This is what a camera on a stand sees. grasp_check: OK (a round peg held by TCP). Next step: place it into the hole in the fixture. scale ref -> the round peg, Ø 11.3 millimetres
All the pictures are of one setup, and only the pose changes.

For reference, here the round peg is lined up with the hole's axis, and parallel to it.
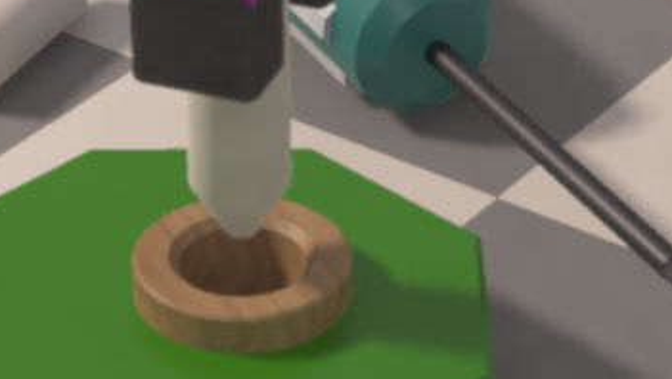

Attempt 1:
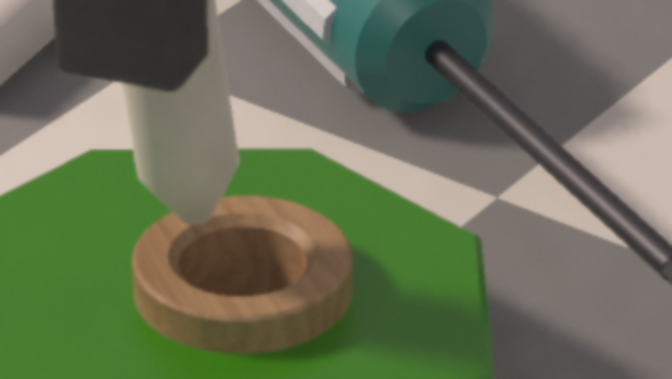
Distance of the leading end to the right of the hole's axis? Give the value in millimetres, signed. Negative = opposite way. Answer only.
-5
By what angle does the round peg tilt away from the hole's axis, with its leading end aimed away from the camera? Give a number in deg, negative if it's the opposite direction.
1
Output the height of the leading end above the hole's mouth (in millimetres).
5
